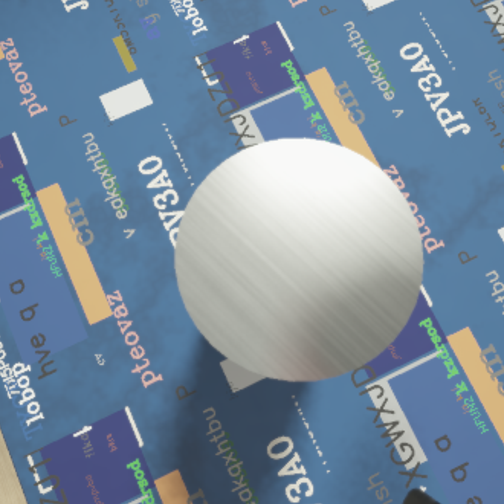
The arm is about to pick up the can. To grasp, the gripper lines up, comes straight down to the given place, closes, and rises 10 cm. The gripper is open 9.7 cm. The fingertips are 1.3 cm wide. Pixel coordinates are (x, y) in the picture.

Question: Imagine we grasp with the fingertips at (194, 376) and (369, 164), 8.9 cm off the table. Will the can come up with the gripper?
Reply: Yes.
